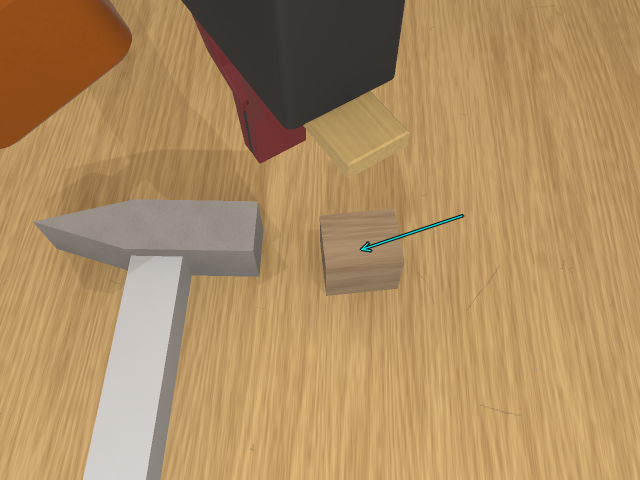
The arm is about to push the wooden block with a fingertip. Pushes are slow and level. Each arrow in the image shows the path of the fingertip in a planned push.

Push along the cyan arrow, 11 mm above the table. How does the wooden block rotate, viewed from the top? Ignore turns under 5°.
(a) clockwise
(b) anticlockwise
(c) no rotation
b
